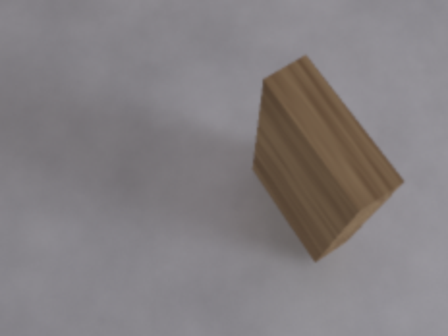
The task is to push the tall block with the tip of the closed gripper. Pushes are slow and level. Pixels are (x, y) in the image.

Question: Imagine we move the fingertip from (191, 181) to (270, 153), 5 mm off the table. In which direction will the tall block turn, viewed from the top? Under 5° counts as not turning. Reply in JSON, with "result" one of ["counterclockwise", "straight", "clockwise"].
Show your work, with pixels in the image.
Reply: In the image, it goes mostly right.
The center of mass is at (311, 174). Projected to the push's height, it's at (298, 203).
The push's line passes above the center of mass.
Pushing right, above the center of mass, turns it clockwise.
Answer: {"result": "clockwise"}
